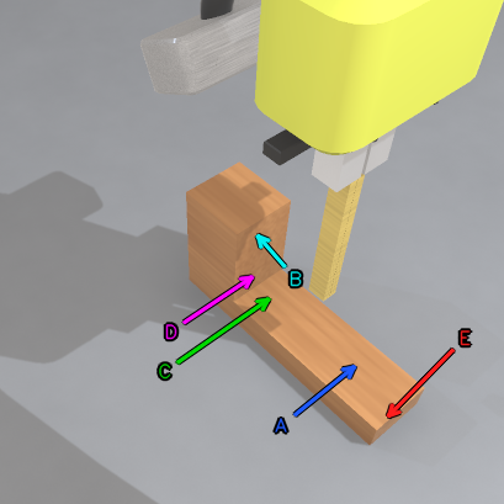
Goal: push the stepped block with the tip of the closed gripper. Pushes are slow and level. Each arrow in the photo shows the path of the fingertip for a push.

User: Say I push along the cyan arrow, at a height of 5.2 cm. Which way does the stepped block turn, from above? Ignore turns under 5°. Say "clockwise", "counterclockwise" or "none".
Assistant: none
